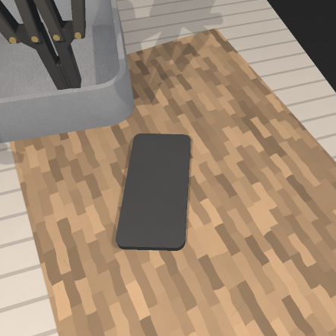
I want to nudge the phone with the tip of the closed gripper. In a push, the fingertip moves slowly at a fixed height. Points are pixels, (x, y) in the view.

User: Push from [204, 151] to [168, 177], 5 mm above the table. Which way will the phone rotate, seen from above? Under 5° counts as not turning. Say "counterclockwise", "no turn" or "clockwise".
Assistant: counterclockwise
